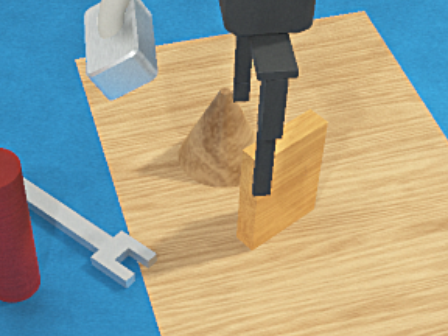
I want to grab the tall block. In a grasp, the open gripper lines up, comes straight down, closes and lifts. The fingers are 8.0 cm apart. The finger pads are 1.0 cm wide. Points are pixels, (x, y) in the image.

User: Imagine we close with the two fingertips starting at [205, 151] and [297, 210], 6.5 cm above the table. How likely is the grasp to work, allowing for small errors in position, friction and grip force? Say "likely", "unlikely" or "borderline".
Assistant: likely
